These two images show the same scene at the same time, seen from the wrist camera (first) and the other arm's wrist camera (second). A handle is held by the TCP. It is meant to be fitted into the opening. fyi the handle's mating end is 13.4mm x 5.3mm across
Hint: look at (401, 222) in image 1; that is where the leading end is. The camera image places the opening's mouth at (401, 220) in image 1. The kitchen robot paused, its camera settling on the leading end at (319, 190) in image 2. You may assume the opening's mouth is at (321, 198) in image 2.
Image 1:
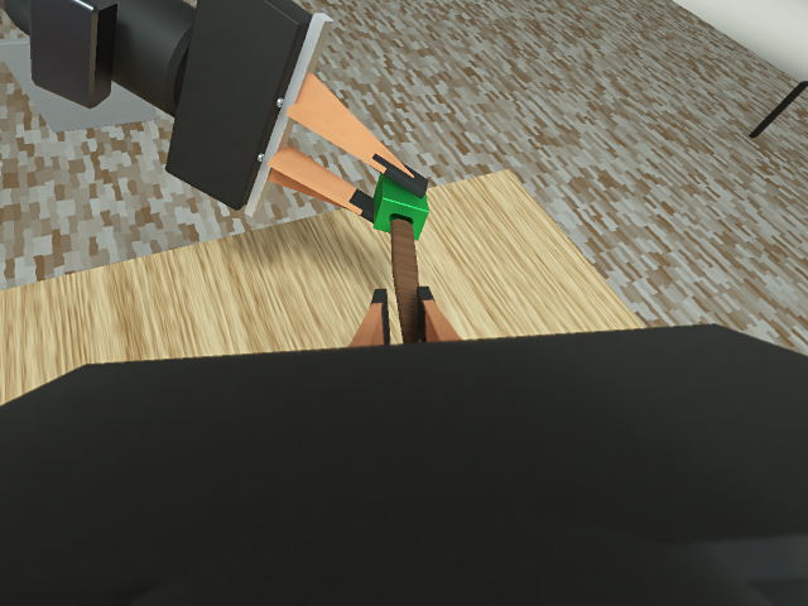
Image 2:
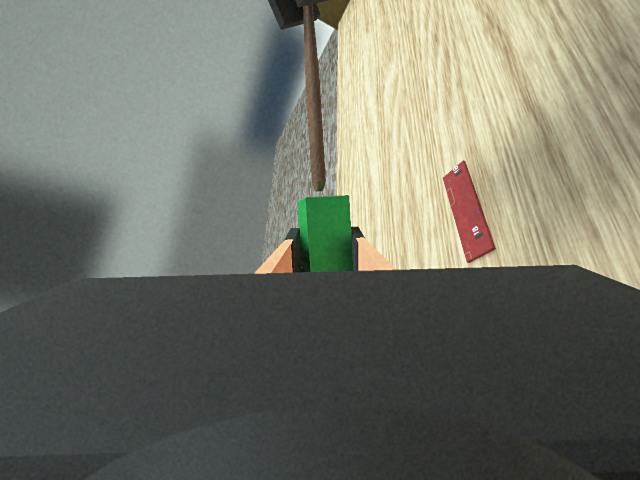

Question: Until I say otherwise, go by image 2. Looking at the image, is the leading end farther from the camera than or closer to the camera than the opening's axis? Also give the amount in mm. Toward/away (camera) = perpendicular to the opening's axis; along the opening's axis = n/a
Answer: 0.3 mm closer
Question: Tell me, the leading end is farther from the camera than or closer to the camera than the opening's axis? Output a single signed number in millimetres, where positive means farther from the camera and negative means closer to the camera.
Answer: -0.3
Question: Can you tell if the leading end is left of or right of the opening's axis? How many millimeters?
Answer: 0.7 mm left
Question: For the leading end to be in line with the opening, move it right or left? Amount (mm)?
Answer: 0.7 mm right
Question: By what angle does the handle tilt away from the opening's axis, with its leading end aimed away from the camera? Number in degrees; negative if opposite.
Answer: 0
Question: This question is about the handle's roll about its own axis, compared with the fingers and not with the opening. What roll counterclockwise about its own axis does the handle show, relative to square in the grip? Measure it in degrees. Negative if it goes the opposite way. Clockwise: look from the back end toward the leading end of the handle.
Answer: -21
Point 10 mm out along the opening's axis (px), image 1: (401, 228)
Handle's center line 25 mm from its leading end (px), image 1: (403, 244)
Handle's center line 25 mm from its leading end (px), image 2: (316, 138)
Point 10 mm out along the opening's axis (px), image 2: (319, 177)
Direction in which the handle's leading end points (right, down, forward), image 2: [0.06, 0.99, 0.09]
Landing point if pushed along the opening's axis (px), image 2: (319, 198)
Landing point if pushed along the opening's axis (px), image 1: (401, 219)
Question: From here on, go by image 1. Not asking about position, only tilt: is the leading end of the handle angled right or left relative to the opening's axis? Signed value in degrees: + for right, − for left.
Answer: 0
